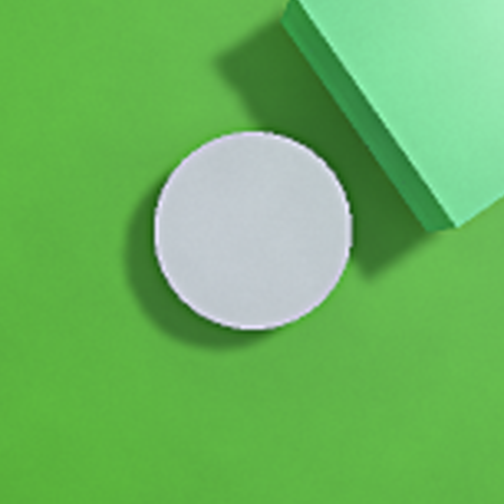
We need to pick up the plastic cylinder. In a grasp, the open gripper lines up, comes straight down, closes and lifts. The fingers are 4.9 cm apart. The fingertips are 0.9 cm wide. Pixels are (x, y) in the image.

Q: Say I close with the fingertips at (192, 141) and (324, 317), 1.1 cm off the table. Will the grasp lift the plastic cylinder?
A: Yes
